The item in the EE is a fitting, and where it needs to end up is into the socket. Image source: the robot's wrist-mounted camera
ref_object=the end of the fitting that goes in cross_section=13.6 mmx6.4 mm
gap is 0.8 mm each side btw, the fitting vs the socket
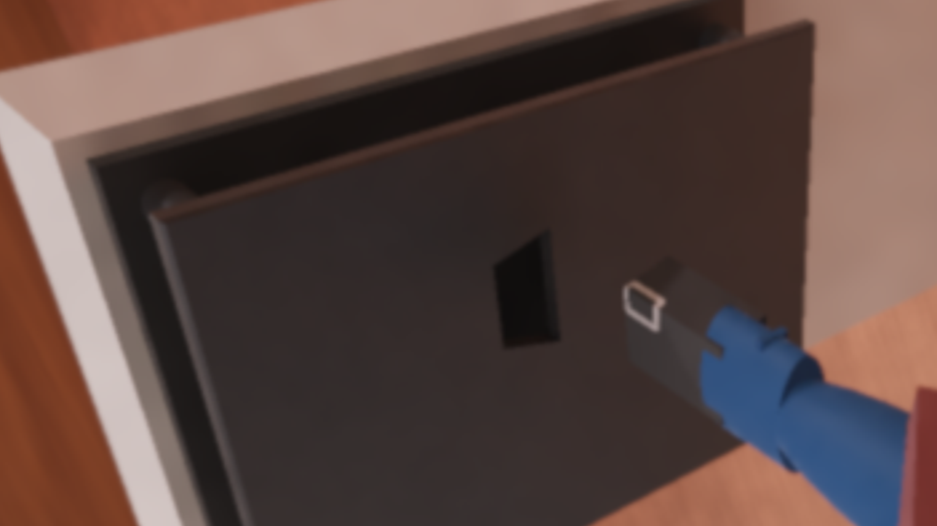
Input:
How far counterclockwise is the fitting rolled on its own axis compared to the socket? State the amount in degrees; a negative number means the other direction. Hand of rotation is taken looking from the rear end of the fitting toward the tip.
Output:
0.5
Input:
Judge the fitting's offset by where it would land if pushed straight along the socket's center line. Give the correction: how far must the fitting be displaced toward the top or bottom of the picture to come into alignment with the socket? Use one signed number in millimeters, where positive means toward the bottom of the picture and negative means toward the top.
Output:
+6.3 mm
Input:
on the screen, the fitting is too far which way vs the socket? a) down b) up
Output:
b
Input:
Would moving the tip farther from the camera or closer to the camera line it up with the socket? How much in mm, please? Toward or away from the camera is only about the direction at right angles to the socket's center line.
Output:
closer, 5.4 mm
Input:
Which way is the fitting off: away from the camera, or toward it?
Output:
away
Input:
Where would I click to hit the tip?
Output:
[647, 314]
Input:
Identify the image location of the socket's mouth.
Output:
[527, 297]
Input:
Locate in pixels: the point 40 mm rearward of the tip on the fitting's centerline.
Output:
[892, 475]
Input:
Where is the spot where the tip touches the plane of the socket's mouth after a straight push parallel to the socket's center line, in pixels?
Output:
[584, 272]
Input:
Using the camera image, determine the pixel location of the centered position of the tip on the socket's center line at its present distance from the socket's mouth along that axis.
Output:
[589, 340]
